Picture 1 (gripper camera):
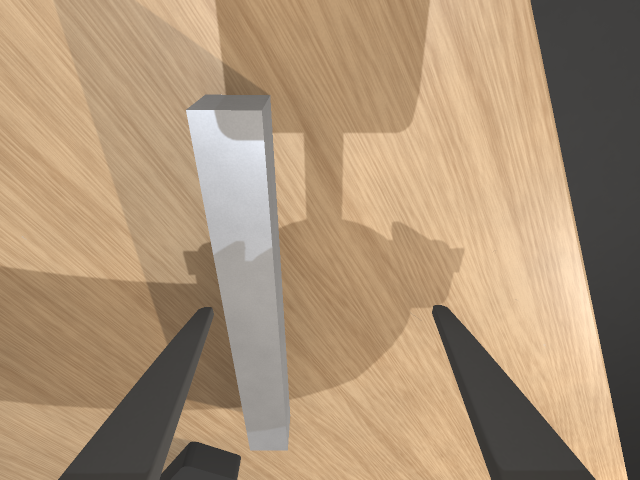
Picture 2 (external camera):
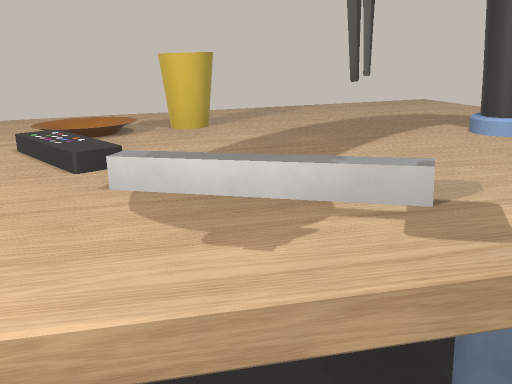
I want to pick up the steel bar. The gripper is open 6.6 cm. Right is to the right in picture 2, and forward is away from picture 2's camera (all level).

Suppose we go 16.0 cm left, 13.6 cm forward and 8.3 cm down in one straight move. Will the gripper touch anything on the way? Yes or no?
Yes
